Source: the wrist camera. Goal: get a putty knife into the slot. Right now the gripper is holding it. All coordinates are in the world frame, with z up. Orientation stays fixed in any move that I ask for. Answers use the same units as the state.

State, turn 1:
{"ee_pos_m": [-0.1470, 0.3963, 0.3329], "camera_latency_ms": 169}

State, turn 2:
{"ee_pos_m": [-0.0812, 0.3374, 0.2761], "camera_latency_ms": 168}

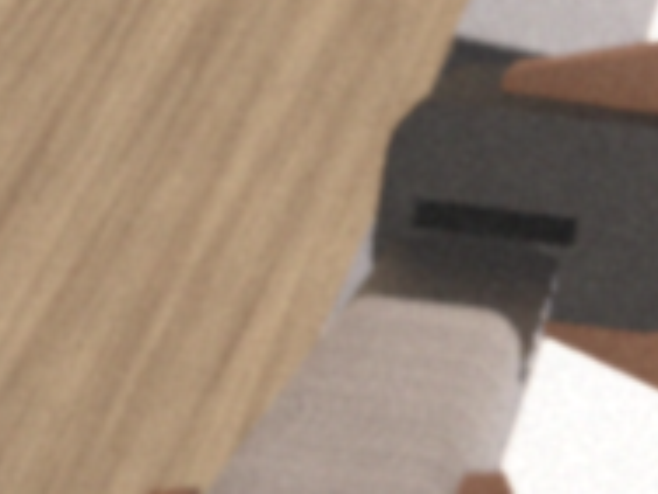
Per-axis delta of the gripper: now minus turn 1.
[0.0658, -0.0589, -0.0568]

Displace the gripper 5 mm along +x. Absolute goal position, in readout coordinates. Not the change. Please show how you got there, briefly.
Now at [-0.0812, 0.3374, 0.2761]
Move by [0.0050, 0.0000, 0.0000]
x: -0.0812 + 0.0050 = -0.0762
y: 0.3374 + 0.0000 = 0.3374
z: 0.2761 + 0.0000 = 0.2761
Final answer: [-0.0762, 0.3374, 0.2761]
